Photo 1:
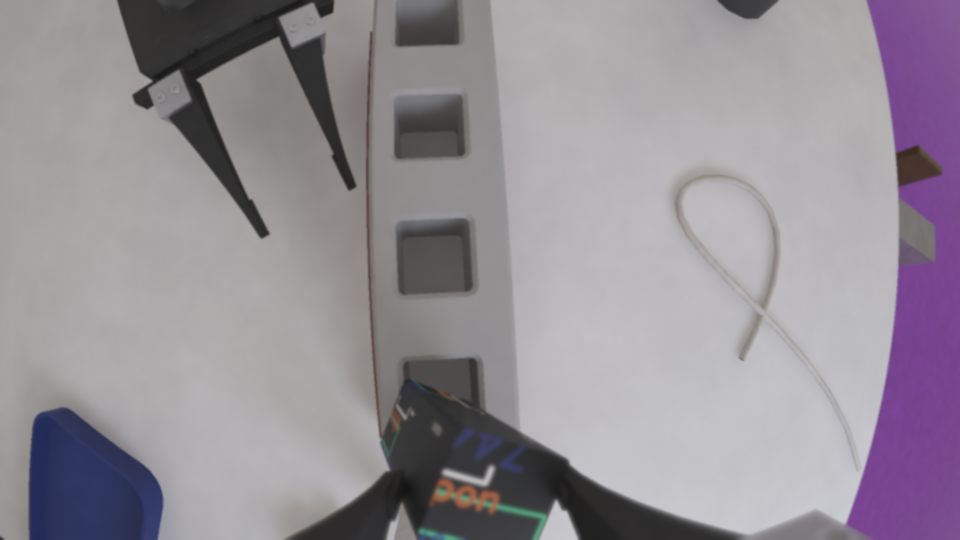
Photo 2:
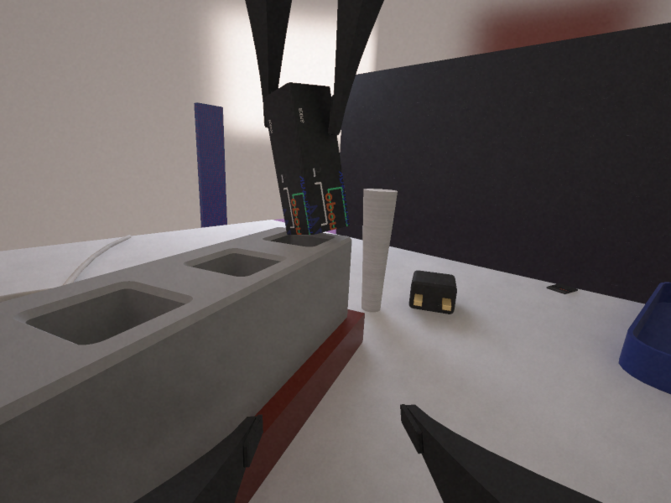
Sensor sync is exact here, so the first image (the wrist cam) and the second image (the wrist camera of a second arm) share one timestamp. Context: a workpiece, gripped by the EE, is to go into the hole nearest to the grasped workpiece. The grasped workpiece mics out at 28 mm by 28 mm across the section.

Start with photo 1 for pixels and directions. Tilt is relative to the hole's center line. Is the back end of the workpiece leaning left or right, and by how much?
Right, 12°
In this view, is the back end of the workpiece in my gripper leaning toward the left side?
No
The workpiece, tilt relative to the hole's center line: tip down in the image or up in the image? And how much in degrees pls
1° down
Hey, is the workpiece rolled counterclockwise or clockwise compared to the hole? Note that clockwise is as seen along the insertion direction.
clockwise
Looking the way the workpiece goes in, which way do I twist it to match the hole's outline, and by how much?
Counterclockwise, 26°
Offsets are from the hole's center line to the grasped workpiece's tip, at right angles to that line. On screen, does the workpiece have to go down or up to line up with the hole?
Up
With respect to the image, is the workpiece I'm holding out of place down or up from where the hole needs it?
down
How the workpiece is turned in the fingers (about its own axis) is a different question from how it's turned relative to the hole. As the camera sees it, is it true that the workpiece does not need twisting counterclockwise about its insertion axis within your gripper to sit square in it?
No
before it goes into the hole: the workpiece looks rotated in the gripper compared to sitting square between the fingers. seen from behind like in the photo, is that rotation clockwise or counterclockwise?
clockwise
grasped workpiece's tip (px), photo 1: [426, 424]
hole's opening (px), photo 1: [442, 397]
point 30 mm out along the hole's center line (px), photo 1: [444, 415]
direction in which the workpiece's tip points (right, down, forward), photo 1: [-0.31, 0.10, 0.94]
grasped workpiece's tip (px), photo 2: [318, 230]
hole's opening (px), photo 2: [300, 237]
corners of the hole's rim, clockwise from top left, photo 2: [264, 239], [291, 230], [333, 236], [310, 246]
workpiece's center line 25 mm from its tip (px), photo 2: [311, 187]
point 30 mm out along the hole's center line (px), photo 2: [301, 185]
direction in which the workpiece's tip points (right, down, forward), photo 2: [0.15, 0.97, 0.18]
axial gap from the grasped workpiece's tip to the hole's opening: 3.9 mm
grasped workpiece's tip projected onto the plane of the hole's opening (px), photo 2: [317, 236]
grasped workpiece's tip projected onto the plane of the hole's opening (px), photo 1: [426, 421]
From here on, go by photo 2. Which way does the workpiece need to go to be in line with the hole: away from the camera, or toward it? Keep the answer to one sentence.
It needs to go toward the camera.
